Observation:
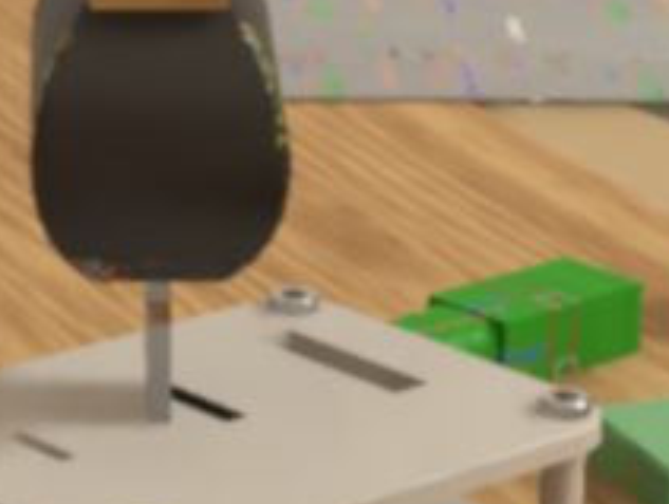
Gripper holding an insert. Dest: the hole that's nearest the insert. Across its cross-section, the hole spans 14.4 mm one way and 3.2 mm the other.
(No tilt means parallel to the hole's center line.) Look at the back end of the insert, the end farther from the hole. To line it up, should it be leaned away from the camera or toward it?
Away

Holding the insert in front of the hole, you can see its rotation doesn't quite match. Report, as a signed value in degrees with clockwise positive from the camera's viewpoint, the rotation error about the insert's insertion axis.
+37 degrees

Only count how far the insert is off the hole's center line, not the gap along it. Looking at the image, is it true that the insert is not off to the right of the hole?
Yes

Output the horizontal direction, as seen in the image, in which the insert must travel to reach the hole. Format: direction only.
right

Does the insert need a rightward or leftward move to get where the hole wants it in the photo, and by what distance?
Rightward, 4 mm
